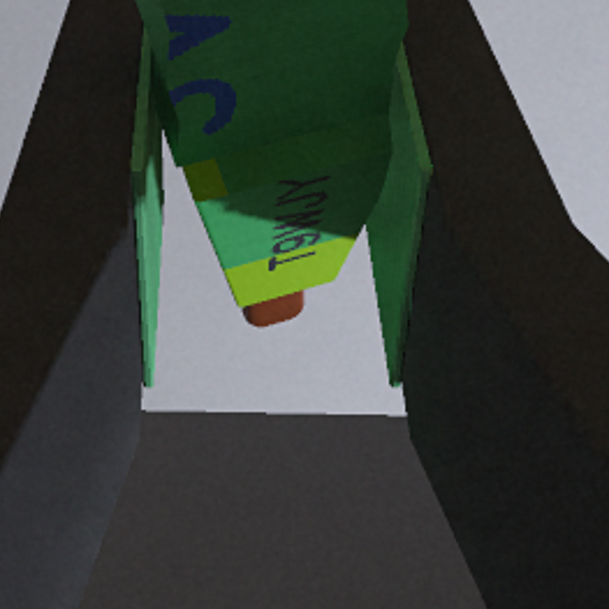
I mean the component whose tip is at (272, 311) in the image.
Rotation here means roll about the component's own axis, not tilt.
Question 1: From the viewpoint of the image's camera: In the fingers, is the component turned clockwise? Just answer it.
no
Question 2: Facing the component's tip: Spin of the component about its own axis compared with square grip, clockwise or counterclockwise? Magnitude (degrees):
17° clockwise
